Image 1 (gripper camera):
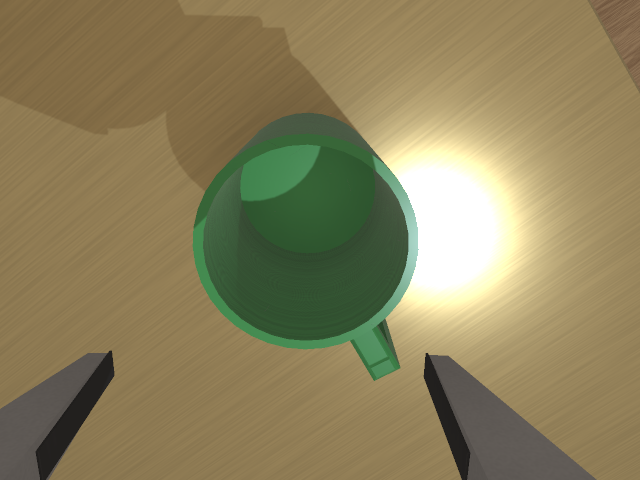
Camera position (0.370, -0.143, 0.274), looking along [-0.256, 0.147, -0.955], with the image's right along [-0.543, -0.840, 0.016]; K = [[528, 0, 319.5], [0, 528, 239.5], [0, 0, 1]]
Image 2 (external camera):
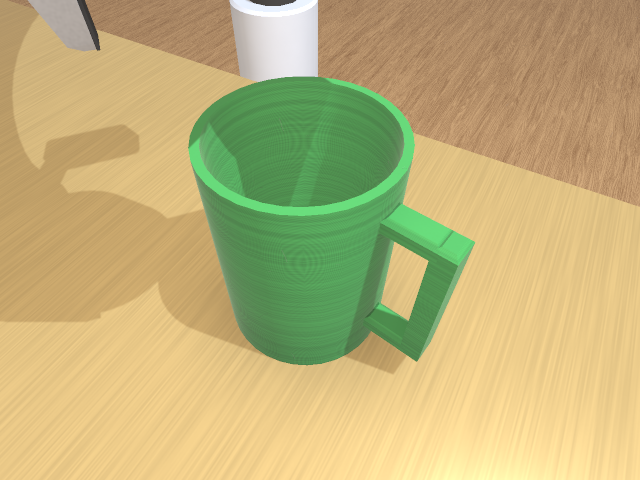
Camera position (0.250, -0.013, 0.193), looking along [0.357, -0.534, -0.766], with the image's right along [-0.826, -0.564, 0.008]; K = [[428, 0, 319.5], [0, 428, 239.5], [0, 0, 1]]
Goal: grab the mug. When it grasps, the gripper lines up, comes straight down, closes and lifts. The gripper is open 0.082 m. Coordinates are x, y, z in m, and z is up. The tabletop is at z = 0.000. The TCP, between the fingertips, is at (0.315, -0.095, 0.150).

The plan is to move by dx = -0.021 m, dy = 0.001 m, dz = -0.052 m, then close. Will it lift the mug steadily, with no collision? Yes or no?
No

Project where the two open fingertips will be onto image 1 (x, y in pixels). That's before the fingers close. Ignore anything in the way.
(199, 333) and (422, 335)
